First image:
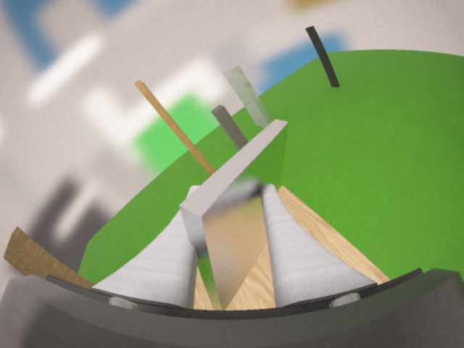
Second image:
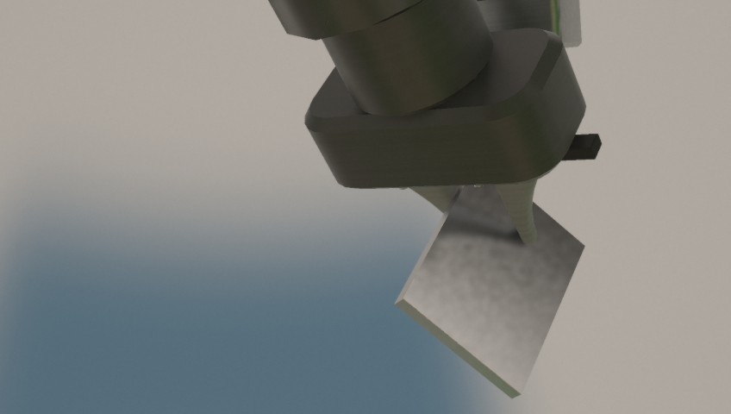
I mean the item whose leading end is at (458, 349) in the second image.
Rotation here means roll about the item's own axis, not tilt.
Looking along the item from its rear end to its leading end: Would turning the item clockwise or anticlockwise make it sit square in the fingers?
Anticlockwise
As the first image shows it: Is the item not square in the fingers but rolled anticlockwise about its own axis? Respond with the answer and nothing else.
No
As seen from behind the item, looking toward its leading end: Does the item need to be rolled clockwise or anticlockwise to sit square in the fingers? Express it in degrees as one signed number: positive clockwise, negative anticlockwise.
-31
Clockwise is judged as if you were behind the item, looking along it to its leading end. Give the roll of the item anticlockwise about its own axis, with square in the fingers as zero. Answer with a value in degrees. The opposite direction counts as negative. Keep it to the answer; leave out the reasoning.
-31
